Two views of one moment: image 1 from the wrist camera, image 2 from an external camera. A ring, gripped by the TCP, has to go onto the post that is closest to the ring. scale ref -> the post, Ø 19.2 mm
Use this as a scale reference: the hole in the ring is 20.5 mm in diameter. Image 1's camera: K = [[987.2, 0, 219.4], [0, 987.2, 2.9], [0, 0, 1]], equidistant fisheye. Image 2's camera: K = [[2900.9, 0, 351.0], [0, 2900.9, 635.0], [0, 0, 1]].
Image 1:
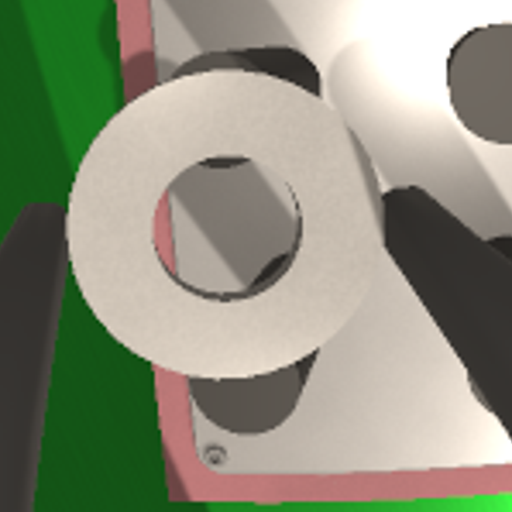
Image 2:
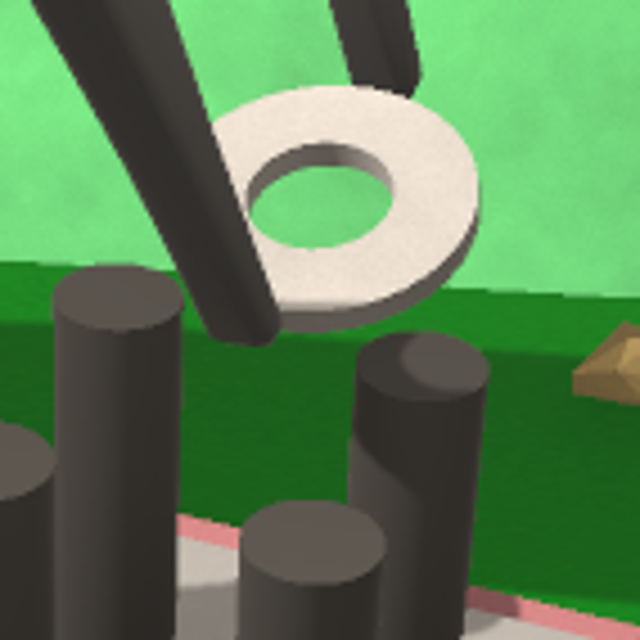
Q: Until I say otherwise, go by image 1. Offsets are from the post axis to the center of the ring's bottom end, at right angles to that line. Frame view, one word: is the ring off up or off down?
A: down
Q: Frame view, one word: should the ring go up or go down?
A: up
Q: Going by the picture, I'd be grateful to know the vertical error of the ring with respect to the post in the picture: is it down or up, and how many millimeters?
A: Down, 14.0 mm
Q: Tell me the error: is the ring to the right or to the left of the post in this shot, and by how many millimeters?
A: To the right, 6.3 millimeters
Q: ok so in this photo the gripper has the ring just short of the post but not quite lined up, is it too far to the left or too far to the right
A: too far to the right
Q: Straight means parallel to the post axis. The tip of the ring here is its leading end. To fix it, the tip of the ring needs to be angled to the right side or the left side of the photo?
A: It needs to be angled to the right side.
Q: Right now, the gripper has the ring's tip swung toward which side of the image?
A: Left
